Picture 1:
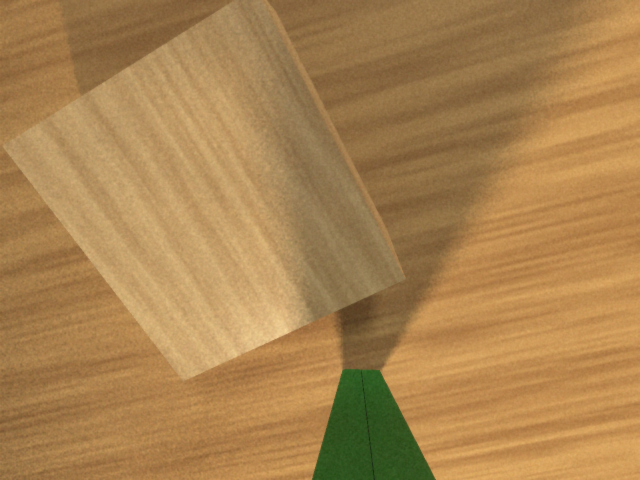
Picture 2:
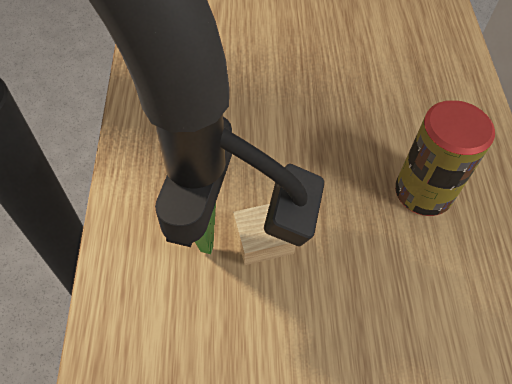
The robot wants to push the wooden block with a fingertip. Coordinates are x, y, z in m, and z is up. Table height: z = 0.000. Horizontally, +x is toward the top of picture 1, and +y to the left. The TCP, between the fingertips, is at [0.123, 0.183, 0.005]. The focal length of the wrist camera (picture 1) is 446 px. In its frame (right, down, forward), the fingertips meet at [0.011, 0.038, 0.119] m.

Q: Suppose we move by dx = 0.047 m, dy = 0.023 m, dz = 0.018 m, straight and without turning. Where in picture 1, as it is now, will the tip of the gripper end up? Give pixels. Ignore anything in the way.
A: [252, 240]

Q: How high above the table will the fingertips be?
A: 0.022 m

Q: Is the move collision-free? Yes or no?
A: No
